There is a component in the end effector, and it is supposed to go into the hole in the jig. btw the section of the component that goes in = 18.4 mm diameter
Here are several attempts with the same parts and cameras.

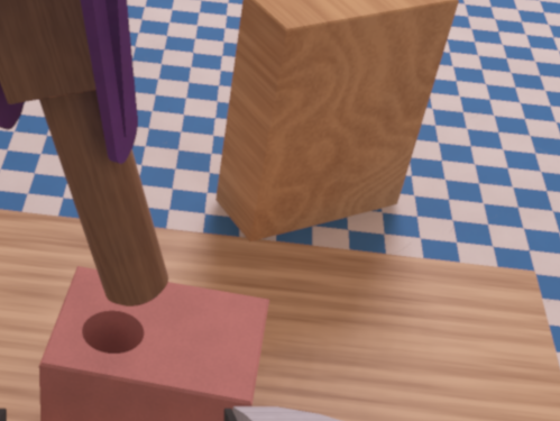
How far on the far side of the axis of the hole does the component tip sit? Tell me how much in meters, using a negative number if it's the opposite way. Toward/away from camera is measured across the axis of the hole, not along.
-0.0082
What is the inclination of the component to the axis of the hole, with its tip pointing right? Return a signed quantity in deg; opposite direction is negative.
18
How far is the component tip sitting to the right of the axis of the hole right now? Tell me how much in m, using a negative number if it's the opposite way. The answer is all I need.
0.0067
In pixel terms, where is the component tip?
(138, 290)
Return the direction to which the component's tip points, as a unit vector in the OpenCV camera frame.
[0.25, 0.75, 0.61]

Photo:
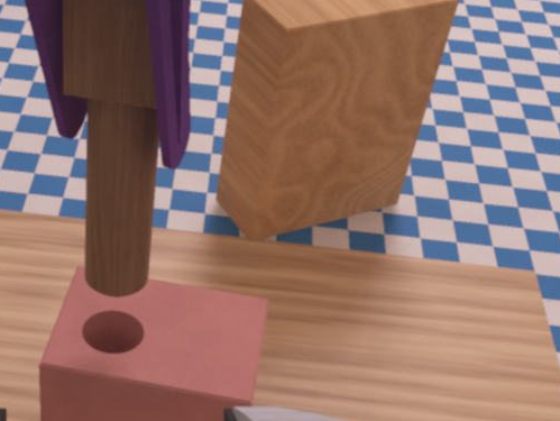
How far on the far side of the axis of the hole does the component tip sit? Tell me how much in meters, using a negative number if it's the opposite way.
0.0001
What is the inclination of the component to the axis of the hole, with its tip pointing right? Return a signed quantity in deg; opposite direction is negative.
0
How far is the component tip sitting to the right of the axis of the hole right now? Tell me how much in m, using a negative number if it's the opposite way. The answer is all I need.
0.0002
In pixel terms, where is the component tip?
(116, 280)
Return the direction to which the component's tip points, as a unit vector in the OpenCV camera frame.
[-0.06, 0.69, 0.72]

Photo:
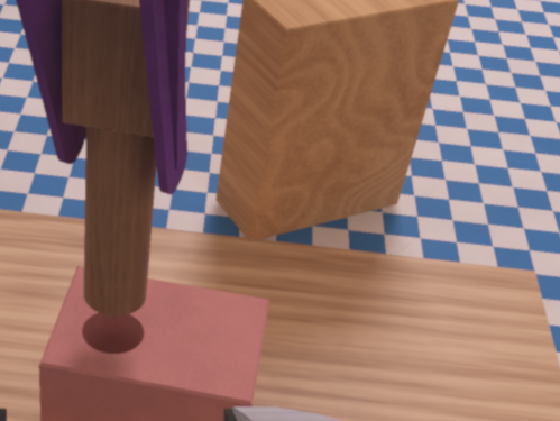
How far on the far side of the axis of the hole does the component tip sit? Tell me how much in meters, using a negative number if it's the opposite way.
0.0000
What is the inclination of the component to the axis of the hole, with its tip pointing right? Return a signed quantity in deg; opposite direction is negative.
0
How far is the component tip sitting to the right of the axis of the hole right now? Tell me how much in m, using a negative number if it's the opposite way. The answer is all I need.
0.0000
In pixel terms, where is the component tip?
(114, 299)
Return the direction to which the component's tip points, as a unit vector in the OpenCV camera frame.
[-0.06, 0.68, 0.73]

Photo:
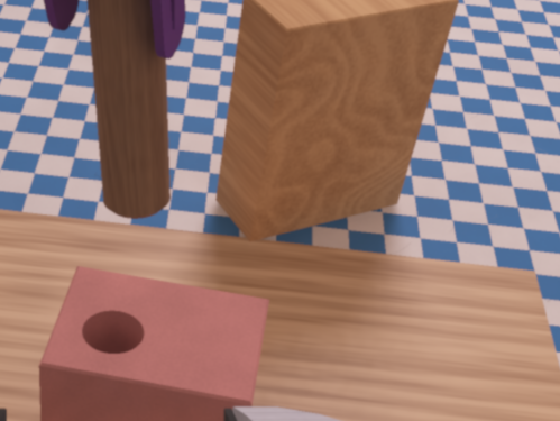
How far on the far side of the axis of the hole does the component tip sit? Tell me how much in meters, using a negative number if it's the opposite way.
0.0046
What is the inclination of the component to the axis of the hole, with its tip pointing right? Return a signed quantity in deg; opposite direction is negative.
6
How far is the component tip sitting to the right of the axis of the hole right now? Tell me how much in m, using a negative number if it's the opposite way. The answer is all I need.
0.0048
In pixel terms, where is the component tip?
(137, 205)
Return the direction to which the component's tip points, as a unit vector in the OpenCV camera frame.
[0.05, 0.77, 0.64]

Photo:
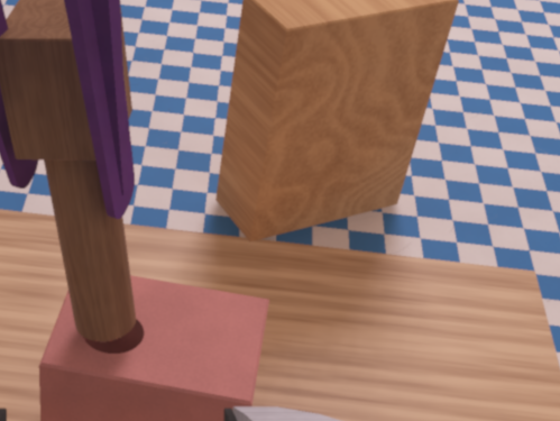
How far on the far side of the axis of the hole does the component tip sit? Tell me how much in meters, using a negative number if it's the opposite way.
-0.0010
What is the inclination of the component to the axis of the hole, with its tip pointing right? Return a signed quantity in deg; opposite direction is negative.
9
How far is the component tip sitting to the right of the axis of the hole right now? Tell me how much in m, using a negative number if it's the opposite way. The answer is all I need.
-0.0021
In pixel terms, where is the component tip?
(106, 325)
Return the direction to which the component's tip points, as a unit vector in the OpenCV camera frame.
[0.10, 0.72, 0.69]

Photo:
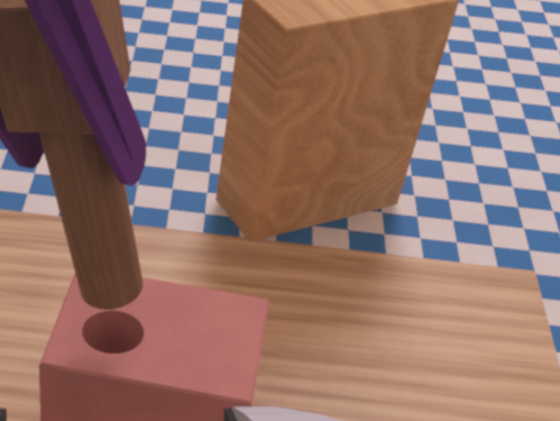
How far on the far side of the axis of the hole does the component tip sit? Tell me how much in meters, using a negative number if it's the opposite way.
-0.0016
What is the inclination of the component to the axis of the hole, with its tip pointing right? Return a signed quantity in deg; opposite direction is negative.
11
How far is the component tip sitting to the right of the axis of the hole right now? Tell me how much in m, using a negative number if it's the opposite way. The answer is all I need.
-0.0007
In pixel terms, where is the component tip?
(112, 291)
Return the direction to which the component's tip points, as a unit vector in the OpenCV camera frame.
[0.13, 0.63, 0.76]
